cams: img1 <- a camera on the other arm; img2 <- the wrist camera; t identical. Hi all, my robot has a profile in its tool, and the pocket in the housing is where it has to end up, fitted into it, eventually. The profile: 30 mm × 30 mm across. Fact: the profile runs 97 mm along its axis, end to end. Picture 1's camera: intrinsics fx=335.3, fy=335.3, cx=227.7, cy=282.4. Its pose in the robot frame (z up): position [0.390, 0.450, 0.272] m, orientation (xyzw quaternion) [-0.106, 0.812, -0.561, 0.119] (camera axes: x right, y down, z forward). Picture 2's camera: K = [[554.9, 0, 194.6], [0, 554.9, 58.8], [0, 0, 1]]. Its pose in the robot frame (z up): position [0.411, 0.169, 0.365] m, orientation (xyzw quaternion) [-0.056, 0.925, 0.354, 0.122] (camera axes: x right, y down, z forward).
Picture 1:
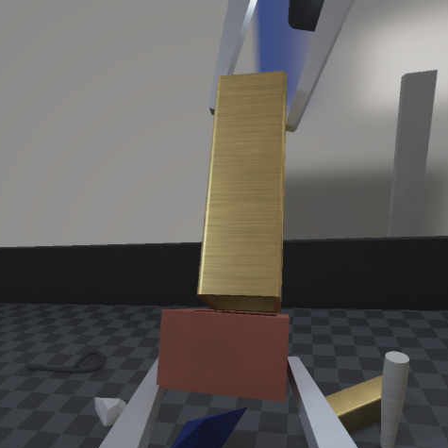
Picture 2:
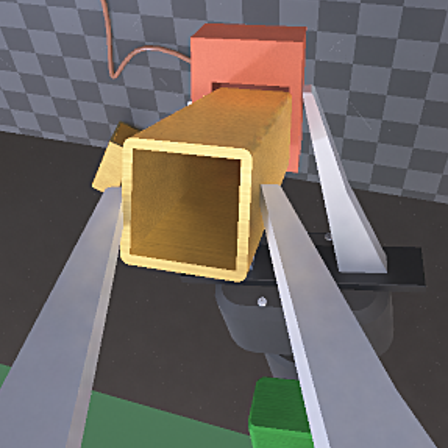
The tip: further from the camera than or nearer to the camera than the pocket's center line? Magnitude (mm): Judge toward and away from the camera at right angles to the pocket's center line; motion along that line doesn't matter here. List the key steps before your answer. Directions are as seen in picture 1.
Picture 1: tip at (242, 304), pocket at (237, 312)
Picture 2: tip at (252, 127), pocket at (249, 120)
Let g be the gap along the axis, d the offset away from picture 1's camera, and s the offset to the right in picture 1
s ≈ 1.5 mm
In picture 1 it looks 3.5 mm out along the axis: 1.0 g + 0.02 d = 3.5
In picture 2 it looks 2.0 mm out along the axis: 0.4 g - 0.82 d - 0.4 s = 2.0
Solving: g = 3.5 mm, d = -1.4 mm
Answer: Nearer, 1.4 mm

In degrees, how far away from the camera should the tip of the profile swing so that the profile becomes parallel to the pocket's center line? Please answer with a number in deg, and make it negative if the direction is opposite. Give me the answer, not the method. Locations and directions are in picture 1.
12
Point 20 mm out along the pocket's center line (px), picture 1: (240, 262)
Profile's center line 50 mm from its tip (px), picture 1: (248, 190)
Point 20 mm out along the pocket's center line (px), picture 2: (241, 141)
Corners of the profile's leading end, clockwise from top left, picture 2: (216, 86), (292, 92), (288, 168), (213, 160)
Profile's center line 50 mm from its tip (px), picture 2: (226, 158)
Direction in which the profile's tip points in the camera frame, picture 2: [0.26, -0.07, 0.96]
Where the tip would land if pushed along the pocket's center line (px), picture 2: (253, 124)
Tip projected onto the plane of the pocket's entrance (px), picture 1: (241, 313)

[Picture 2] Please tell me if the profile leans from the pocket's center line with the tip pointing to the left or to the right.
Right

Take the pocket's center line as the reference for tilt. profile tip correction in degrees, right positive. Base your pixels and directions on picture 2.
-5
